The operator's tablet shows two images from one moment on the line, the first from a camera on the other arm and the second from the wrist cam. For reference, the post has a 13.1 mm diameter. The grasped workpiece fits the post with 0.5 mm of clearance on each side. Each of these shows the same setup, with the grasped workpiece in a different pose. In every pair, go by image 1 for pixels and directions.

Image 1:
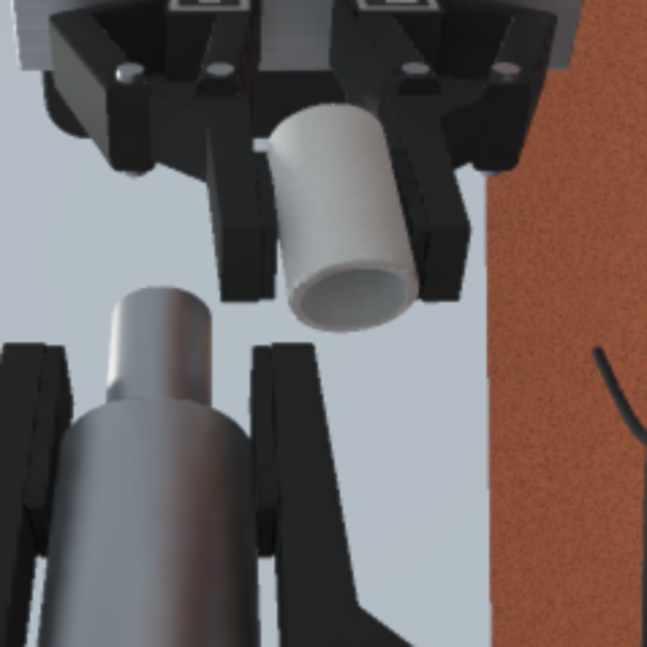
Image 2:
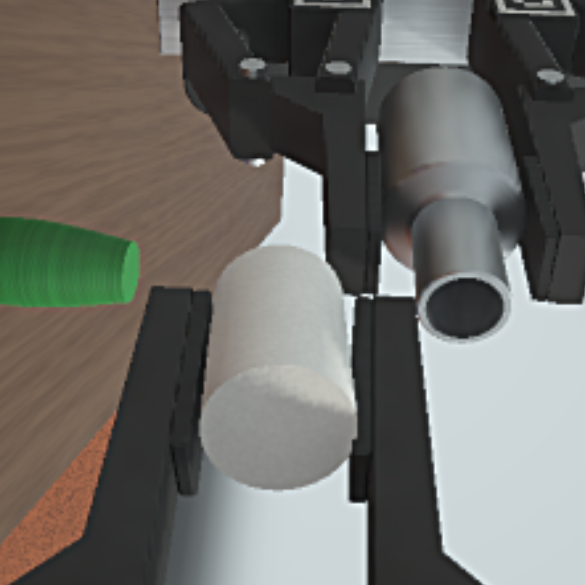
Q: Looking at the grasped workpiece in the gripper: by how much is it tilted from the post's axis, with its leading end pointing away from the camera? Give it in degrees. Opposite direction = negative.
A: 8.1
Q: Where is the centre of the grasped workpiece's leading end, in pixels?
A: (354, 299)
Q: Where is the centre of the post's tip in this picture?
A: (162, 317)

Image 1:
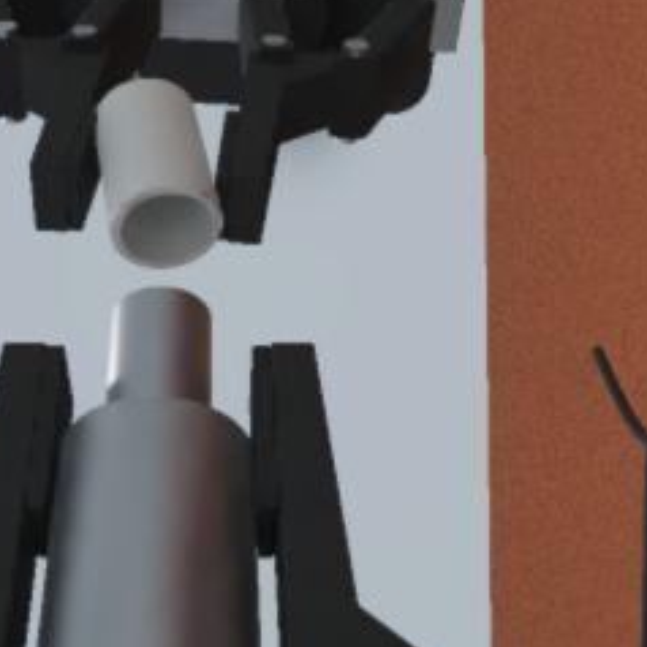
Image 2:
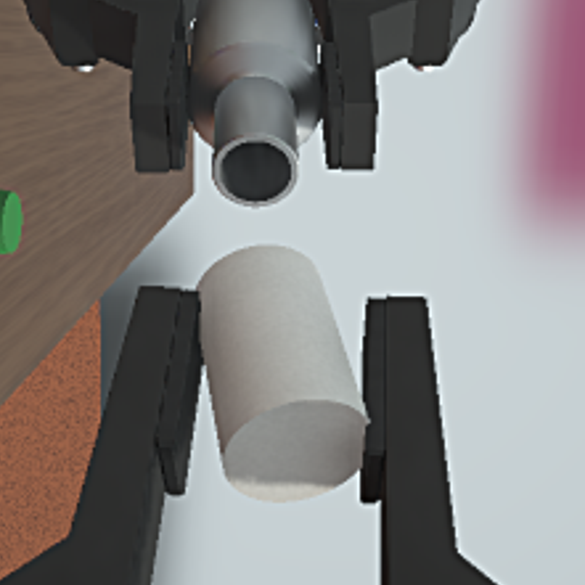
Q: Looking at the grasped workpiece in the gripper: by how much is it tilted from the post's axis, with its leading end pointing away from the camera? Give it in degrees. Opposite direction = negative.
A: -2.3
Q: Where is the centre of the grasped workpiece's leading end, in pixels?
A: (166, 229)
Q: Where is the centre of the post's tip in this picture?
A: (162, 317)
